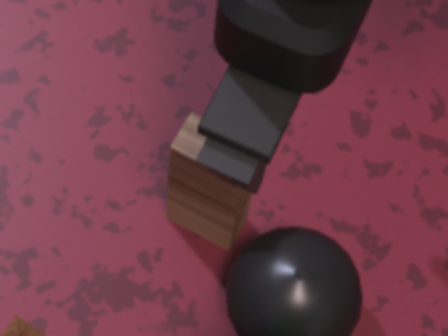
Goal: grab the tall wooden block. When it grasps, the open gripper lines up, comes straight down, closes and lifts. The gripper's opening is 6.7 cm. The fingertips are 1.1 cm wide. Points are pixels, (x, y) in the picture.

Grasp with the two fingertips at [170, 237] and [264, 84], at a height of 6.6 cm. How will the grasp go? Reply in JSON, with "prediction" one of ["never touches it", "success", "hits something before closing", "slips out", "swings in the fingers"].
{"prediction": "success"}
